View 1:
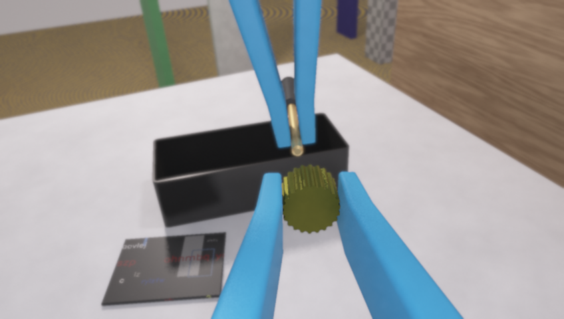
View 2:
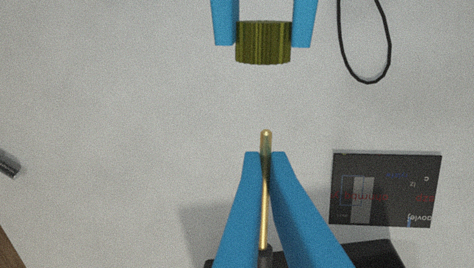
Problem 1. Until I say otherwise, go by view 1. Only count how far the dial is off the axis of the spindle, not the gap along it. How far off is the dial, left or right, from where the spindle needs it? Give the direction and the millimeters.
2.2 mm right
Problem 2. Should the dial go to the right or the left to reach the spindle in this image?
The left
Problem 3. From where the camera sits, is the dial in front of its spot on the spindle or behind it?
behind
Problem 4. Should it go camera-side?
Yes.
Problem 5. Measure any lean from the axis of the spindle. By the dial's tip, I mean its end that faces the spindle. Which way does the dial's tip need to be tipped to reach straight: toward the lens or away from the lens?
Away from the lens, by 4°.
